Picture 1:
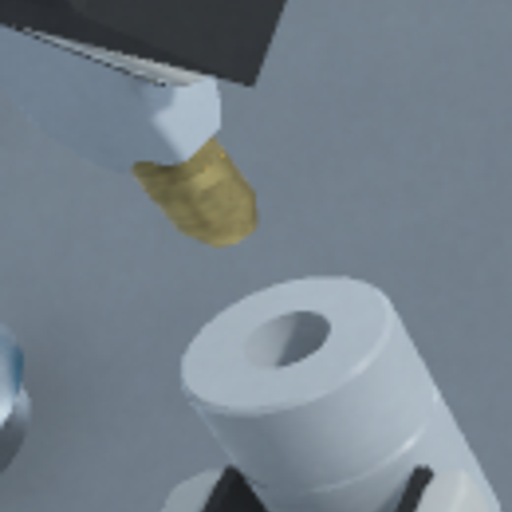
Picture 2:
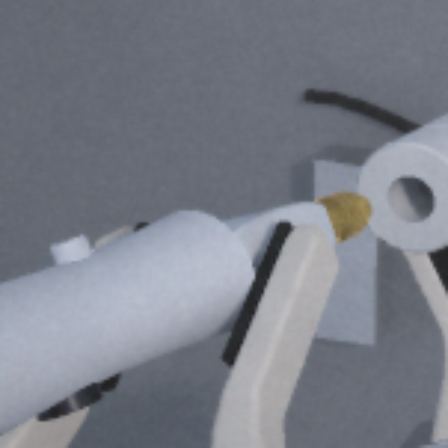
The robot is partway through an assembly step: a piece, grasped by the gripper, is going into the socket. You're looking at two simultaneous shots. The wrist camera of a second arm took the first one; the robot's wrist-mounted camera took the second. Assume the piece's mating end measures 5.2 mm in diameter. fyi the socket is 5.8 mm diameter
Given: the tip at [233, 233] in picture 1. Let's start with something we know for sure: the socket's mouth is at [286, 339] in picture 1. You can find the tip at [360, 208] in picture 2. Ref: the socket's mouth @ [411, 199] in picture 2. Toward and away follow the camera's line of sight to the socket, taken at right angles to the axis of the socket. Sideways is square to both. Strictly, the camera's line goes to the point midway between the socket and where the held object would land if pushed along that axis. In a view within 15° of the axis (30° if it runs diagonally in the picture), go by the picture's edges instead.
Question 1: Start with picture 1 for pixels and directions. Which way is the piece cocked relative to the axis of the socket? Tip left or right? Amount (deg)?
5° right

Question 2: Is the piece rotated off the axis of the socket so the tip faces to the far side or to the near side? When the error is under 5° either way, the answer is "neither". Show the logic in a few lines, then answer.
If it were straight, the piece would be seen about 57° from end-on
It's seen about 67° from end-on
Its rear end leans 67 - 57 = 10° to the far side, so its tip points to the near side
Answer: near side

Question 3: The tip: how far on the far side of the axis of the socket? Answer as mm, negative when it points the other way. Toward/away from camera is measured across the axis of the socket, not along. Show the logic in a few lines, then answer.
Picture 1: tip at [233, 233], socket at [286, 339]
Picture 2: tip at [360, 208], socket at [411, 199]
Let g be the gap along the axis, d the offset away from picture 1's camera, and s the offset to the right in picture 1
s ≈ 0.7 mm
In picture 1 it looks 7.9 mm out along the axis: 0.8 g + 0.6 d = 7.9
In picture 2 it looks -2.1 mm across the axis (down is positive): -0.9 d - 0.44 s = -2.1
Solving: g = 8.4 mm, d = 2.0 mm
Answer: 2.0

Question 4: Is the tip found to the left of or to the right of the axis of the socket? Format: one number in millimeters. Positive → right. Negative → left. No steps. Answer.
0.7

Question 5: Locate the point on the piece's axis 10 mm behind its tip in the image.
[139, 111]

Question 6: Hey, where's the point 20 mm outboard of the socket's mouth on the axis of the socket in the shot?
[145, 112]

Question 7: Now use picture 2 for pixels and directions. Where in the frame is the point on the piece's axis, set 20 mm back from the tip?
[207, 270]

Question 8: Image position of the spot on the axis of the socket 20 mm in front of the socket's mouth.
[312, 260]

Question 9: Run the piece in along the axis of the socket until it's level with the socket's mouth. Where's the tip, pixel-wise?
[398, 185]

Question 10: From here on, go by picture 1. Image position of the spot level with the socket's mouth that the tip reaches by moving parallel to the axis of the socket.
[287, 320]
